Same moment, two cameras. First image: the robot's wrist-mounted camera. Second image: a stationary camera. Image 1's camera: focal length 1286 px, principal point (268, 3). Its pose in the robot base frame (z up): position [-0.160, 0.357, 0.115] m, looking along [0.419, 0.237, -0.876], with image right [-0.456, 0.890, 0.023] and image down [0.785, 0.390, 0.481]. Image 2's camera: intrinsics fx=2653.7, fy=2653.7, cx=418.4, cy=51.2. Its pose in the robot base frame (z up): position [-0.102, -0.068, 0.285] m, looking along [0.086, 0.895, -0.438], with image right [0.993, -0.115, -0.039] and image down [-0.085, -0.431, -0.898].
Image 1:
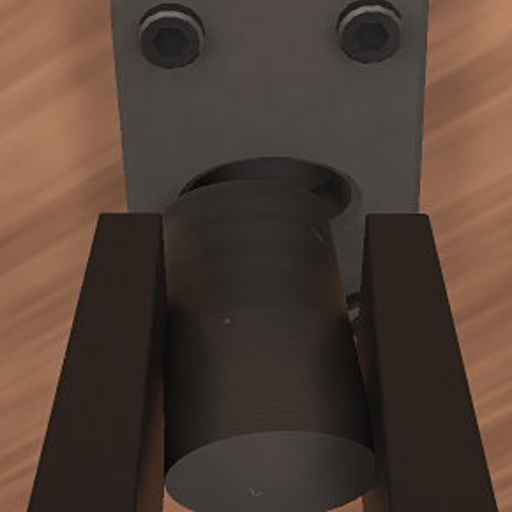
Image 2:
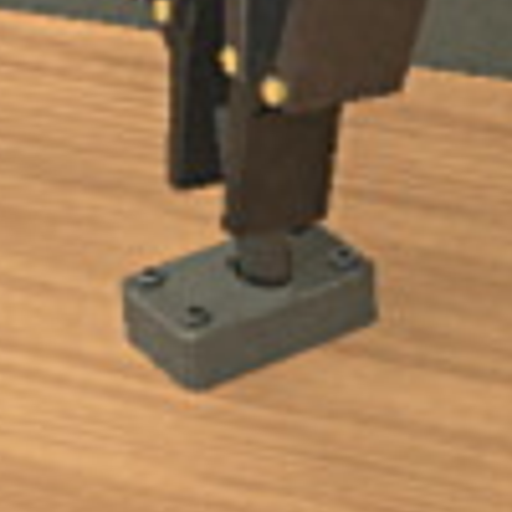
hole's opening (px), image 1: (270, 202)
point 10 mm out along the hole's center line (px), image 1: (272, 269)
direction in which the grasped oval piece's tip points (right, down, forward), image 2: [0.11, 0.90, 0.42]
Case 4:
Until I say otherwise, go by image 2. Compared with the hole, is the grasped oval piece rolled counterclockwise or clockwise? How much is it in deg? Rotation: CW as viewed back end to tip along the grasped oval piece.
1° clockwise
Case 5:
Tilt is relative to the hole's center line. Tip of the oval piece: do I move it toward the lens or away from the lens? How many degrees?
Away from the lens, 2°
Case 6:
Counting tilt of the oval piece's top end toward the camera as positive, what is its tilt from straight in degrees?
-2°
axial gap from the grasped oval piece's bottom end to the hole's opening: 2.3 mm
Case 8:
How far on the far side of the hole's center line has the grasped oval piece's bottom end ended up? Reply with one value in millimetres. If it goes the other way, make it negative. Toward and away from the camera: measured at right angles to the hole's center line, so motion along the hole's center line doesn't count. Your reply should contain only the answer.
-2.2
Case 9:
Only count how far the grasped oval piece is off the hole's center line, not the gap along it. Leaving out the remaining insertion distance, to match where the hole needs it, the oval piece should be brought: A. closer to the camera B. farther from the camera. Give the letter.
B
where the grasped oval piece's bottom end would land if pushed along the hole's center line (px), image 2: (266, 273)
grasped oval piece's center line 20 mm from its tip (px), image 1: (260, 359)
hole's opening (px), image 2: (259, 268)
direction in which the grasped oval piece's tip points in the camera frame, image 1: [-0.08, -0.44, 0.90]
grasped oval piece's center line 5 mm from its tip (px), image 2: (262, 242)
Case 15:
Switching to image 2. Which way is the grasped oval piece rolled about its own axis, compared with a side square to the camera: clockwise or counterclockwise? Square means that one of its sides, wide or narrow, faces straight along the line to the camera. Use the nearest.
counterclockwise
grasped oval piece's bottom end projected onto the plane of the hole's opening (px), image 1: (244, 203)
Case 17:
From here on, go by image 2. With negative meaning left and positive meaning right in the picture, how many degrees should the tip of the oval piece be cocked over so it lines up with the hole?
-4°
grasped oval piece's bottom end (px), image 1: (244, 218)
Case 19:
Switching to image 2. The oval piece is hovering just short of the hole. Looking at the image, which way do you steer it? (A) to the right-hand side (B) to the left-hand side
B
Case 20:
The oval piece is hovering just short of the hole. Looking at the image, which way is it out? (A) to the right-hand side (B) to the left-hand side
A
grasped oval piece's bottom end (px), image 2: (265, 263)
